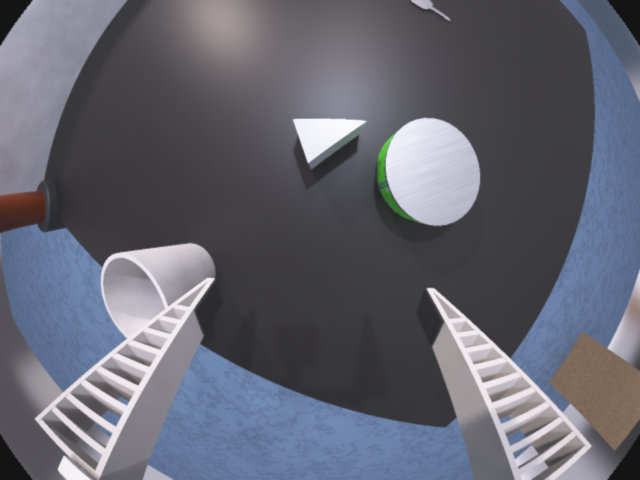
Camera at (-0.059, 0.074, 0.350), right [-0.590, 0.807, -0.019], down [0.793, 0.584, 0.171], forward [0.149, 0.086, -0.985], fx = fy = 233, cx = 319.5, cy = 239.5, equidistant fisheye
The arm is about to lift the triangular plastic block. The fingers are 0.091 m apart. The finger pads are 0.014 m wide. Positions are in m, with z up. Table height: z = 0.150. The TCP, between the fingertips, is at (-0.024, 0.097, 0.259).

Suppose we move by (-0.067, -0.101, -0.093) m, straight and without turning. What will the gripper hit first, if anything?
The triangular plastic block

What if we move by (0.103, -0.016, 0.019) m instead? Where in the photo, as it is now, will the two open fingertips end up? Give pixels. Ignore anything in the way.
(135, 393) and (267, 433)

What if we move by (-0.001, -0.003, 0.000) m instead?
(215, 287) and (416, 296)
